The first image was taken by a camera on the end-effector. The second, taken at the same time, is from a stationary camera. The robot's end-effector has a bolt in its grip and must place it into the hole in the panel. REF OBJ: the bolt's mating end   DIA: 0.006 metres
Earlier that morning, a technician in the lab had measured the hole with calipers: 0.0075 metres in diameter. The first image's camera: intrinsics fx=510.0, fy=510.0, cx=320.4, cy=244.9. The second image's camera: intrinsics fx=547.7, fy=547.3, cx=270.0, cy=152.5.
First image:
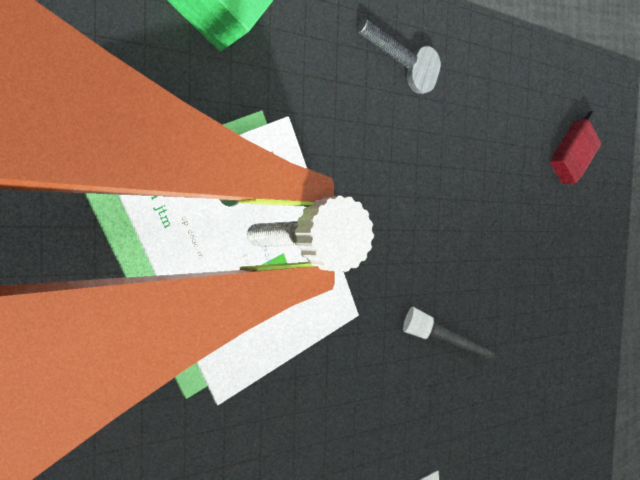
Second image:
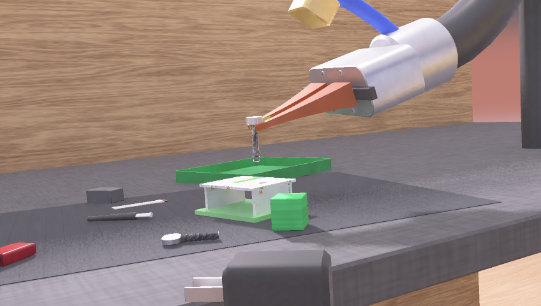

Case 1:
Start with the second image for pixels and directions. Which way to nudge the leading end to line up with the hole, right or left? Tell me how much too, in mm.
3.9 mm right
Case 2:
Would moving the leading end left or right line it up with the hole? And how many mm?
3.9 mm right
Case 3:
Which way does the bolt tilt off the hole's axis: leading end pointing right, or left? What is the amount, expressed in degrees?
1° left
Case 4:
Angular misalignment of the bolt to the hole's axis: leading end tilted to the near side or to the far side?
Far side
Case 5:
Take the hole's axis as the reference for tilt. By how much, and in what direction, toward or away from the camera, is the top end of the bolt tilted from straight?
3° toward the camera
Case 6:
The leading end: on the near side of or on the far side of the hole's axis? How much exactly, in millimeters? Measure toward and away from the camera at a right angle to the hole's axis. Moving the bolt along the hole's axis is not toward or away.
10.0 mm to the far side
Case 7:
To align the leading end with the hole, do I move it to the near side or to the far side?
Near side
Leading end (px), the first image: [256, 234]
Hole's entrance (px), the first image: [230, 193]
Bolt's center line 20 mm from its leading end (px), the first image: [294, 234]
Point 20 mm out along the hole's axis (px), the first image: [259, 192]
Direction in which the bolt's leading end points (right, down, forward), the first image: [-0.53, -0.01, 0.85]
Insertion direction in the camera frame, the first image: [-0.52, -0.07, 0.85]
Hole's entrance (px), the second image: [262, 182]
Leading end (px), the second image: [256, 161]
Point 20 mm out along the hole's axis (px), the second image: [260, 159]
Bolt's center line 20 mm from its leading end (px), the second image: [255, 139]
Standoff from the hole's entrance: 18.0 mm
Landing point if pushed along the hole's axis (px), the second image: [257, 181]
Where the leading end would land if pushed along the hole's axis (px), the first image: [230, 231]
